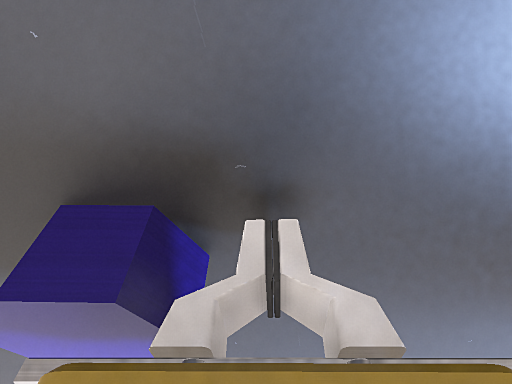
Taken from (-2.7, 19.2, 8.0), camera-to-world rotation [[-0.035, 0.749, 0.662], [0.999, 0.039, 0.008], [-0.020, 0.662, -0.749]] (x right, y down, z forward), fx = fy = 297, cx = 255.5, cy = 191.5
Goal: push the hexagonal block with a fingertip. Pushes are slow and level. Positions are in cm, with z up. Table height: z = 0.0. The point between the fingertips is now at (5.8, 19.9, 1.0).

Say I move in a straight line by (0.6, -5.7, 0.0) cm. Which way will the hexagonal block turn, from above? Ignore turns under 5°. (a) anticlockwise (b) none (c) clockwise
a
